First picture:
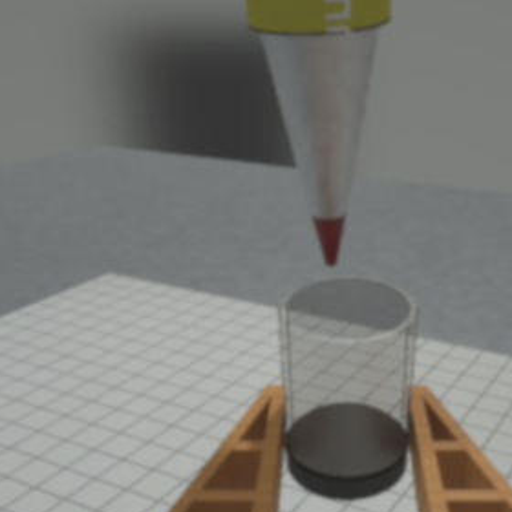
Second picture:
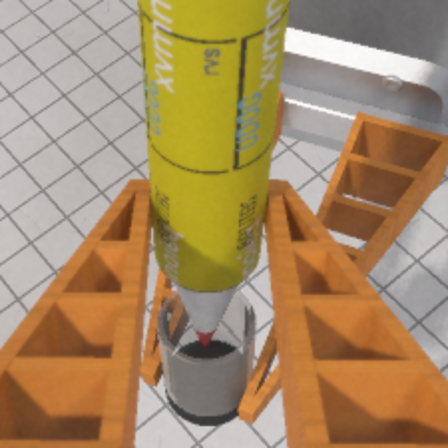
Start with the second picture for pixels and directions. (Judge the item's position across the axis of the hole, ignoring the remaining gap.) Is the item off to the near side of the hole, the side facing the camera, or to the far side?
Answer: near
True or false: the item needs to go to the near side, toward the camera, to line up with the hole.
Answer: False
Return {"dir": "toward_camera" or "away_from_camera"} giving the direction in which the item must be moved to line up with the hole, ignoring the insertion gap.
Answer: {"dir": "away_from_camera"}
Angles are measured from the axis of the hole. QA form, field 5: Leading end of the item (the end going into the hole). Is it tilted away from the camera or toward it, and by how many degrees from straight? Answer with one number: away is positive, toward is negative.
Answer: 2°
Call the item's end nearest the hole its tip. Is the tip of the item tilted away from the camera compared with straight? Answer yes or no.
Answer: yes
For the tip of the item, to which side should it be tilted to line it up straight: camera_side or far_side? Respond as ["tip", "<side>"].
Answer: ["tip", "camera_side"]
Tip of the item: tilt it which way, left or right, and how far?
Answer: 2° to the right
